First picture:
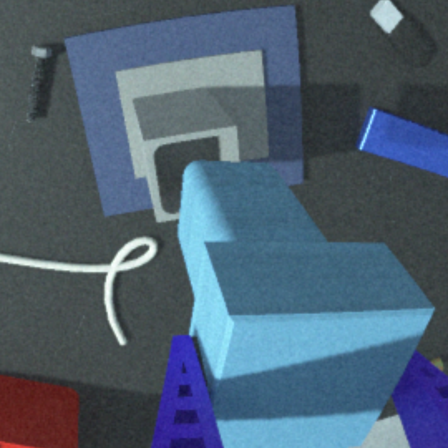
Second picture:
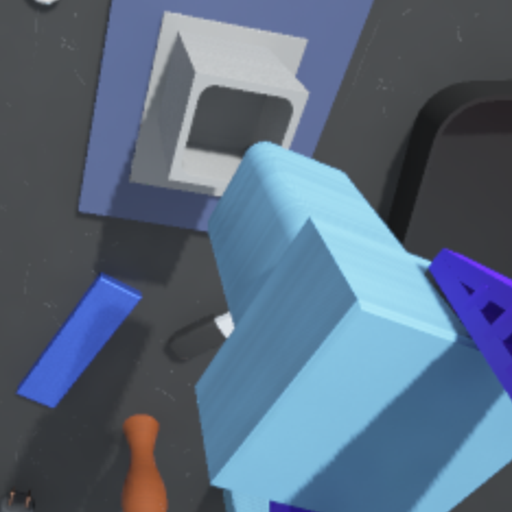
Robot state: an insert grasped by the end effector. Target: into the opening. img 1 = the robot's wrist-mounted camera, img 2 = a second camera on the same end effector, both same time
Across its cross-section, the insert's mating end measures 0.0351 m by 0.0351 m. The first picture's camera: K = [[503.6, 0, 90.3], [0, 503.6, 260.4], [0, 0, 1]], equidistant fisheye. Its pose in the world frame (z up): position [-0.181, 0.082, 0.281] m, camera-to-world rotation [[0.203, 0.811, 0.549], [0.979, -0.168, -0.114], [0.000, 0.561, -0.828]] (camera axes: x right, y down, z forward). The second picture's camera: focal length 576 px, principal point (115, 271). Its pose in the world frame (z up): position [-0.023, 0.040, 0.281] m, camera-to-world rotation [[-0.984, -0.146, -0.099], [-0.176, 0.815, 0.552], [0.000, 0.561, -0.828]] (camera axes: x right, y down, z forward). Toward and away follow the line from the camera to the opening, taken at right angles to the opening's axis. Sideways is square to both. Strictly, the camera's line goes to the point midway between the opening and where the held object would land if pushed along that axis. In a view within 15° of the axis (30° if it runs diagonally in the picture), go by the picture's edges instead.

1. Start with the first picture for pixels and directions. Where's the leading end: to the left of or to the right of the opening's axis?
Right
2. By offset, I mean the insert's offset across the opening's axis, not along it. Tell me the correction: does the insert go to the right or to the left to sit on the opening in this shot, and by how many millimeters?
To the left, 7 millimeters
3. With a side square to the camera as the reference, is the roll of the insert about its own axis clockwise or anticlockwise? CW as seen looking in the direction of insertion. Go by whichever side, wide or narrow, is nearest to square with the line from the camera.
Clockwise
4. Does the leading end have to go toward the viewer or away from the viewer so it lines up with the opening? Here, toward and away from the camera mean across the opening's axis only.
Away
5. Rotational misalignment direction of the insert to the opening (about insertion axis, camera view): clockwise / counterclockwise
clockwise
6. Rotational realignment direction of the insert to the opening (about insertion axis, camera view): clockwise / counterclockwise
counterclockwise
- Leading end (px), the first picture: (226, 204)
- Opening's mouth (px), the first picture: (195, 175)
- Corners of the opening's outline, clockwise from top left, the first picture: (151, 146), (230, 133), (235, 203), (162, 215)
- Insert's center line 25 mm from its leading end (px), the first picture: (243, 240)
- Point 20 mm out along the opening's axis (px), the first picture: (204, 195)
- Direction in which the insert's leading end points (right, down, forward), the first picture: [0.00, -0.56, 0.83]
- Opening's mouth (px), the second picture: (235, 138)
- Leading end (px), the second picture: (276, 205)
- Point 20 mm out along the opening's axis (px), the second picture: (246, 159)
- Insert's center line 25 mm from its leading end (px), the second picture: (296, 247)
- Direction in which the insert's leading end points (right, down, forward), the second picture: [0.00, -0.56, 0.83]
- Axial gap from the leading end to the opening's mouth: 43 mm
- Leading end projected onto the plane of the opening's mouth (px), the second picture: (250, 153)
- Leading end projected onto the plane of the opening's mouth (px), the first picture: (204, 160)
